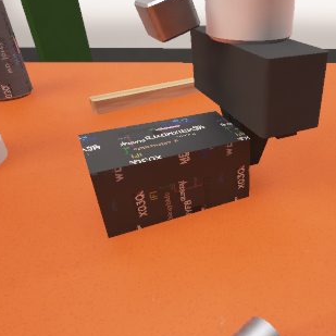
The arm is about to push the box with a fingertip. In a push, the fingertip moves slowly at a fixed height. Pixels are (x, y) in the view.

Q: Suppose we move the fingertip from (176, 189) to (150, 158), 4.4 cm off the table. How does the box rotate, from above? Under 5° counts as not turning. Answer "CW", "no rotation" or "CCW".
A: CW
